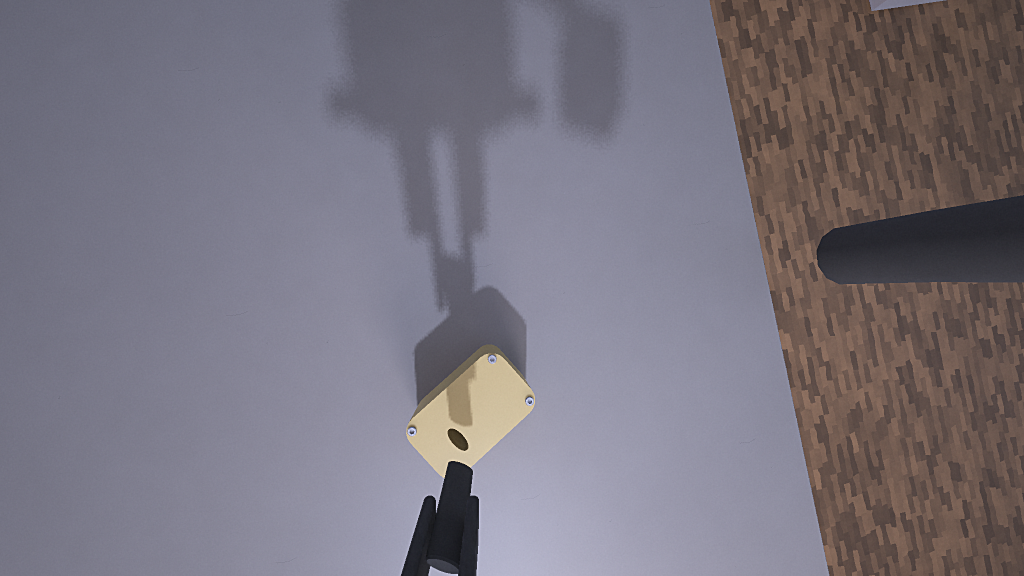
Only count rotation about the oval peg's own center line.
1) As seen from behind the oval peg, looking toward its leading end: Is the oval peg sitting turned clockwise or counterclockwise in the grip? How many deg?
Clockwise, 22°

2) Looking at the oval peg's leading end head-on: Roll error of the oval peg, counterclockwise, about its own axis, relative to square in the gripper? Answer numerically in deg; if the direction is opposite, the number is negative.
22

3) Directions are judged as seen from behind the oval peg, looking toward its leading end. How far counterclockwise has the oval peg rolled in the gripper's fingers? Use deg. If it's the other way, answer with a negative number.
-22

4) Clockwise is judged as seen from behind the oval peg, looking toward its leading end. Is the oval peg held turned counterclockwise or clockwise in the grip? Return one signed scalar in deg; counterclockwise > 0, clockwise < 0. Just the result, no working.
-22

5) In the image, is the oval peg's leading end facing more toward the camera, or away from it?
Away
